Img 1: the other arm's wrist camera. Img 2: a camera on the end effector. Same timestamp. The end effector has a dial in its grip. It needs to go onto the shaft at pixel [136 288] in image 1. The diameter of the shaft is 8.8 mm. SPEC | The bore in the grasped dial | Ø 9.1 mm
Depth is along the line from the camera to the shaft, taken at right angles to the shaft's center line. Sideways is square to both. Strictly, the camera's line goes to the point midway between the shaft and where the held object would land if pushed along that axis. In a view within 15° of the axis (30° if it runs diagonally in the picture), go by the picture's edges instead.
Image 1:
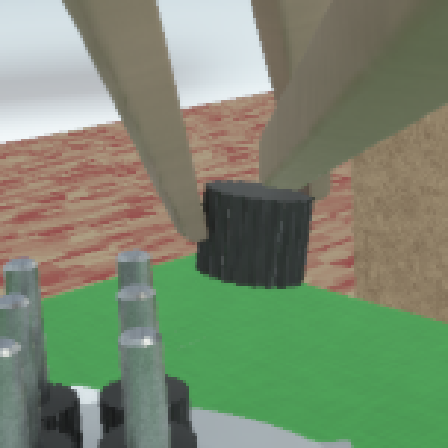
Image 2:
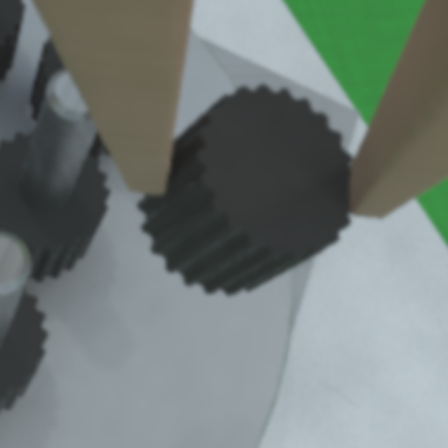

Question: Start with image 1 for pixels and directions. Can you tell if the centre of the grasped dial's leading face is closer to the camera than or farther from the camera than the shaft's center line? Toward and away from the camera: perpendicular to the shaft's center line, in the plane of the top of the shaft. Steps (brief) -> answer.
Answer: Image 1: leading end at (248, 273), shaft at (136, 288)
Image 2: leading end at (215, 215), shaft at (79, 91)
Let g be the gap along the axis, d the offset away from image 1's camera, and s the offset to the right in image 1
s ≈ 24.6 mm
In image 1 it looks 1.3 mm out along the axis: 0.95 g + 0.31 d - 0.02 s = 1.3
In image 2 it looks -9.7 mm out along the axis: 0.49 g + 0.86 d - 0.13 s = -9.7
Solving: g = 5.3 mm, d = -10.6 mm
Answer: closer
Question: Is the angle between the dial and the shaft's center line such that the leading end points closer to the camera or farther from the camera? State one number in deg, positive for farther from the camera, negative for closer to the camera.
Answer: -3
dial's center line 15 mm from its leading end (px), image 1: (257, 204)
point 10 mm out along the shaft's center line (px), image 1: (132, 245)
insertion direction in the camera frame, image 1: [0.07, 0.98, 0.19]
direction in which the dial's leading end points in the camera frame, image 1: [-0.11, 0.98, 0.14]
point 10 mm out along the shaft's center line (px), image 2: (91, 56)
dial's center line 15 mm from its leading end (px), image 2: (269, 176)
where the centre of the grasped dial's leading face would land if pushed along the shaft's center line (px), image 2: (204, 228)
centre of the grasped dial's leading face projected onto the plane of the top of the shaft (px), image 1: (250, 297)
